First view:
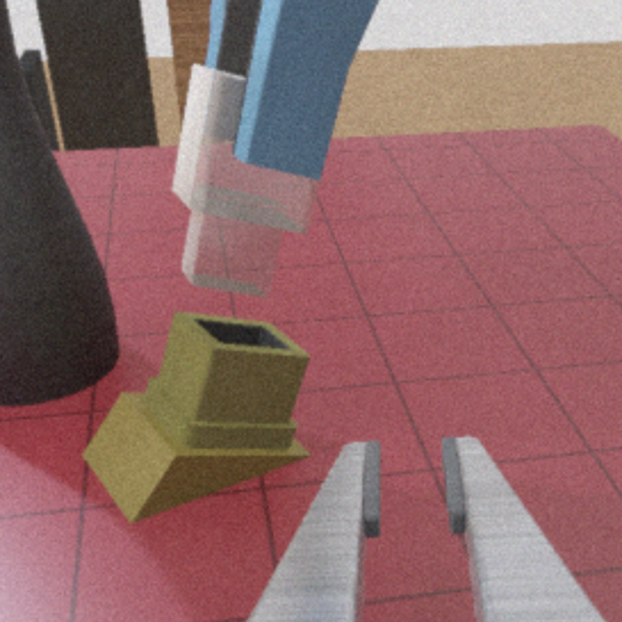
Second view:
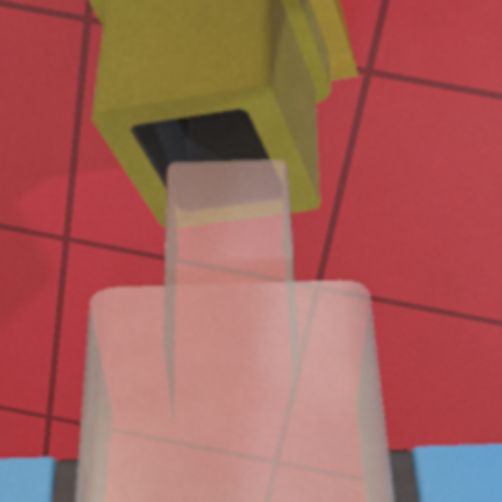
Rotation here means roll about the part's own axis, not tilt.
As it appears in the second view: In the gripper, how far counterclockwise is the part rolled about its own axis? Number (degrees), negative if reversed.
+0.4
